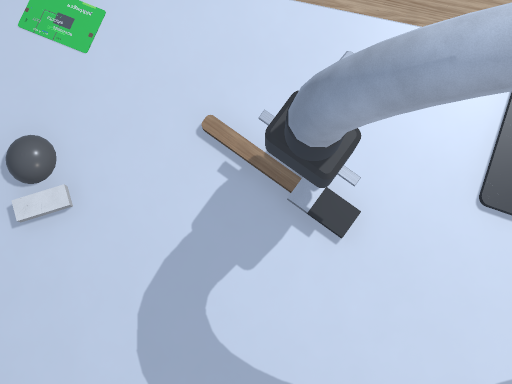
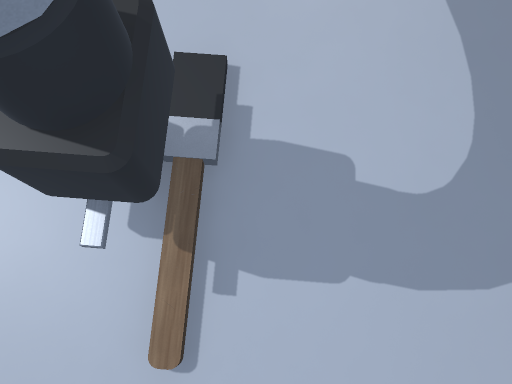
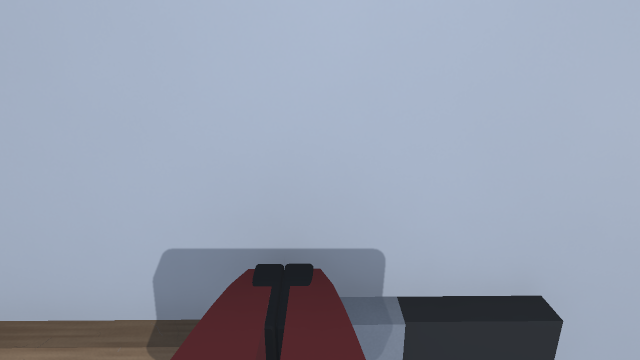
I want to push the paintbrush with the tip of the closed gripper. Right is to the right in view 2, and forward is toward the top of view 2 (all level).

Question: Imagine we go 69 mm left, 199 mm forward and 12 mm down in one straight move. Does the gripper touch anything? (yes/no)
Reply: yes
